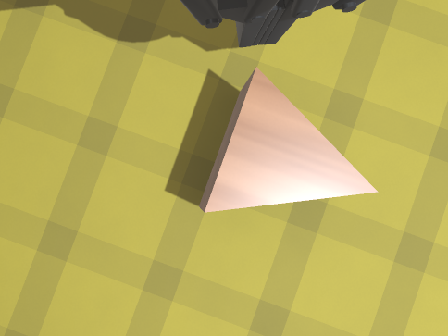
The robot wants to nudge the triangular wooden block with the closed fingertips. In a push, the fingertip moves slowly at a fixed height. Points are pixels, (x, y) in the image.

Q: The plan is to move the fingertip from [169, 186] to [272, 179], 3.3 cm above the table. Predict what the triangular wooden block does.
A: It slides, and turns counterclockwise by about 40° (seen from above).
